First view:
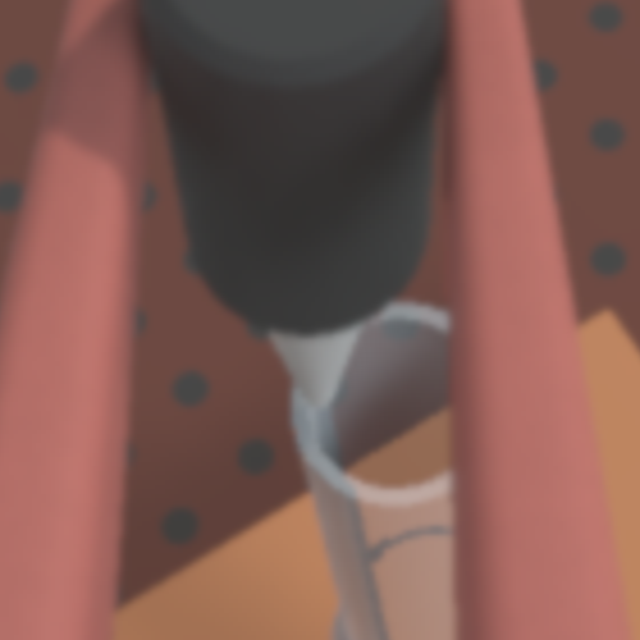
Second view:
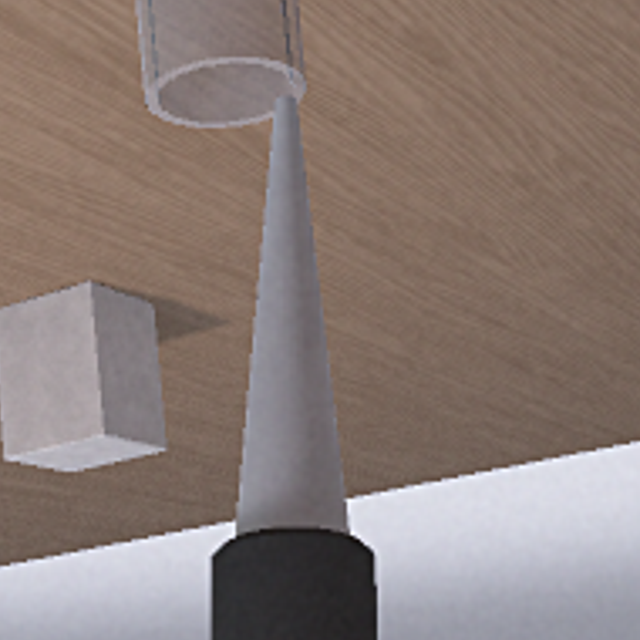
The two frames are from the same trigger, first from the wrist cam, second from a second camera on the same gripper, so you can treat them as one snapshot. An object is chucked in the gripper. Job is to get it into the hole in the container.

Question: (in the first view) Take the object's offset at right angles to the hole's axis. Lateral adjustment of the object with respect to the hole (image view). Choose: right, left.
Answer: Right
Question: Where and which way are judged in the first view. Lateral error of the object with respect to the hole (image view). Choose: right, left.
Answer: Left
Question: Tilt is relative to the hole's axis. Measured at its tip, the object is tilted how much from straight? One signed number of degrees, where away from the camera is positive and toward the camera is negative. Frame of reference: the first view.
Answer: +10°
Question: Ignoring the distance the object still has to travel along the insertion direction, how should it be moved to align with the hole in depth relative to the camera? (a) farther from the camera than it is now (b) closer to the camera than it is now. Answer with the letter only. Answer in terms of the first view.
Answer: b
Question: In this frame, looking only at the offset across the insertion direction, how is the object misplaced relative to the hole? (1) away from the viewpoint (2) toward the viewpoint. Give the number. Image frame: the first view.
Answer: 1
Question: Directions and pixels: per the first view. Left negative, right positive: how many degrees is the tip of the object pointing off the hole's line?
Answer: -3°
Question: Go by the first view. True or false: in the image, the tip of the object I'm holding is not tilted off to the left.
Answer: False
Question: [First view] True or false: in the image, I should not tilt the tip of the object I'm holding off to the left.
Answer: True
